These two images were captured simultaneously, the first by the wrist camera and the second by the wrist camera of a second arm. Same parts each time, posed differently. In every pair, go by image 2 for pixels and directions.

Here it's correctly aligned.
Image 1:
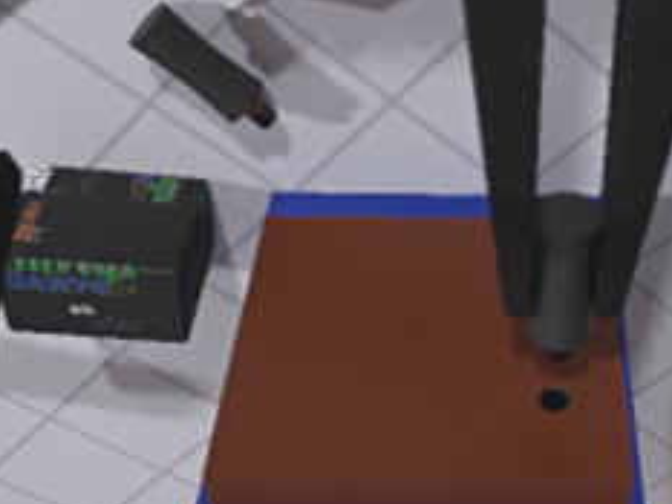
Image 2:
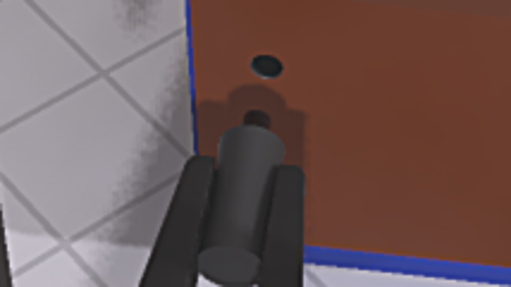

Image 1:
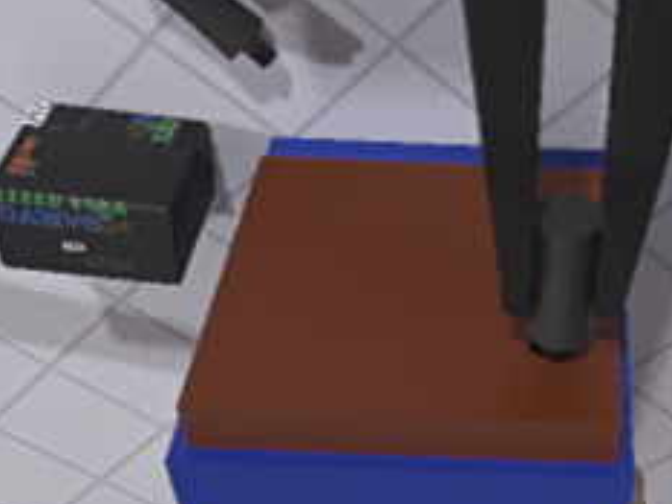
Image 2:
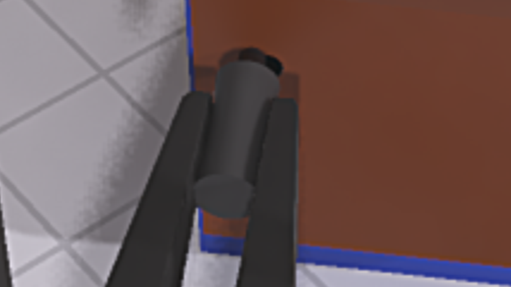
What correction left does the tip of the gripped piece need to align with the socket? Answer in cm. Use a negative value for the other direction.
-0.2
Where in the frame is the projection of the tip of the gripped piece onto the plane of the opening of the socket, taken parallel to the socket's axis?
[253, 56]

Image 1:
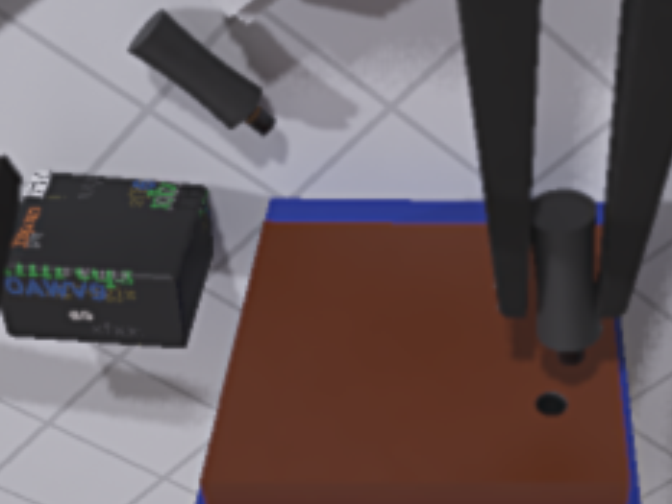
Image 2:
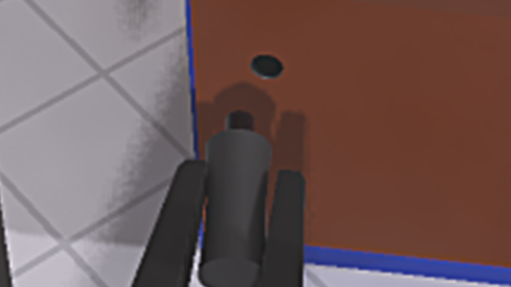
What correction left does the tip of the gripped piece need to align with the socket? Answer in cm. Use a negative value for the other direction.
-0.2
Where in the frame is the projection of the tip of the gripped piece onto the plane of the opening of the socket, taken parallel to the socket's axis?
[251, 62]

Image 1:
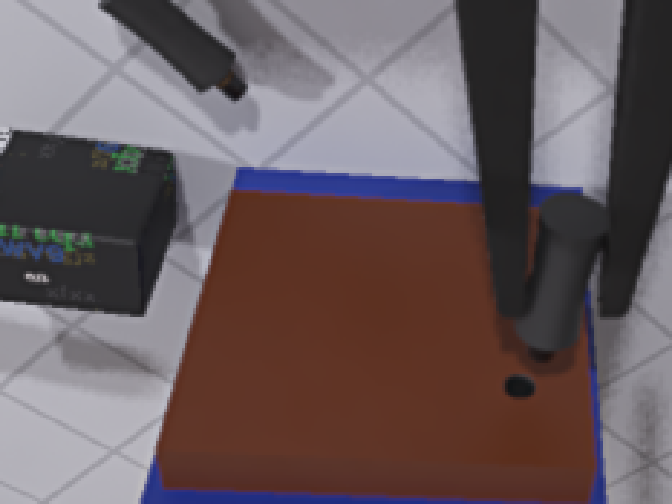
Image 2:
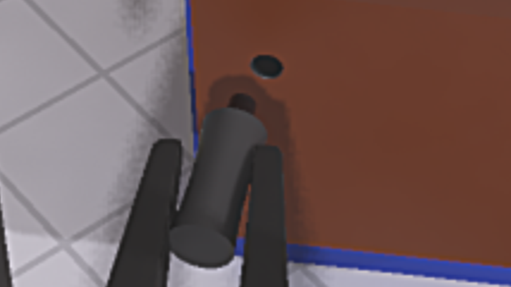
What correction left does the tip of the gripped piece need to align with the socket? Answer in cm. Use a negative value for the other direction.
-0.2
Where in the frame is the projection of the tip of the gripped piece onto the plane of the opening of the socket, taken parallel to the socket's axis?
[250, 65]

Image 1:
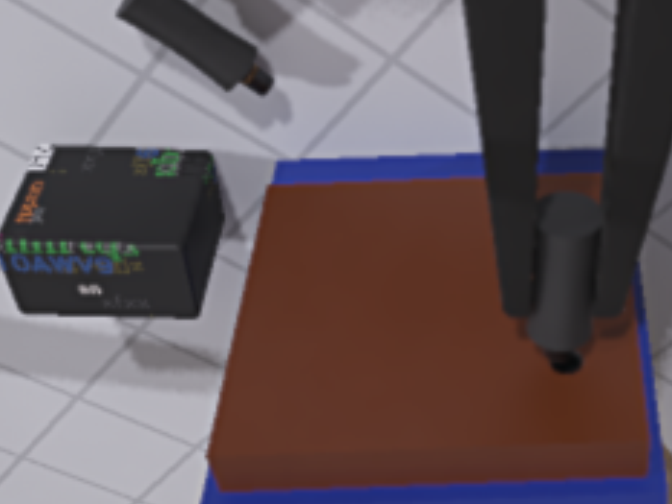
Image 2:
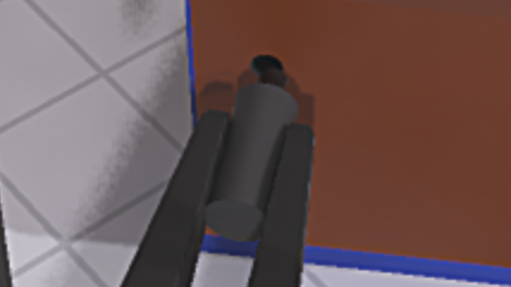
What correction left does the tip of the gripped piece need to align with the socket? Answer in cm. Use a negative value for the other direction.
+0.1
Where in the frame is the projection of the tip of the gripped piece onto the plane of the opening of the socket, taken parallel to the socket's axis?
[275, 69]

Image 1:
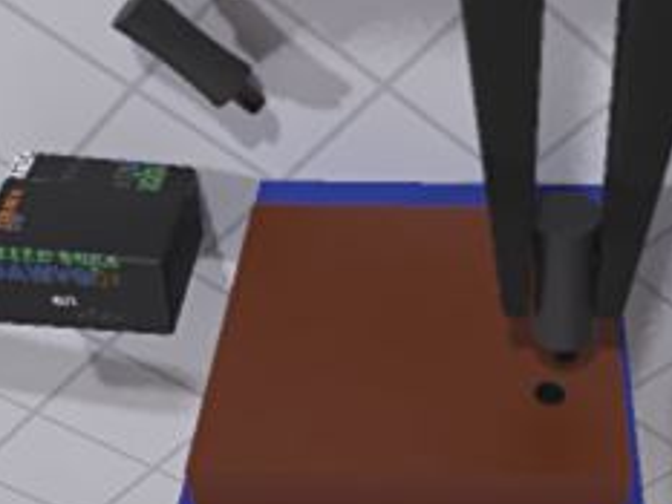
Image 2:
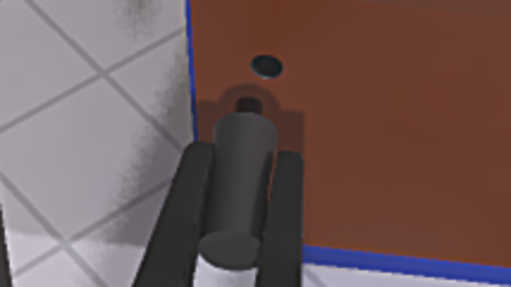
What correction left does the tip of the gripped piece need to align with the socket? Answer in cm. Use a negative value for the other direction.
-0.2
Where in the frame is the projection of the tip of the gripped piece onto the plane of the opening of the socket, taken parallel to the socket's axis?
[254, 79]
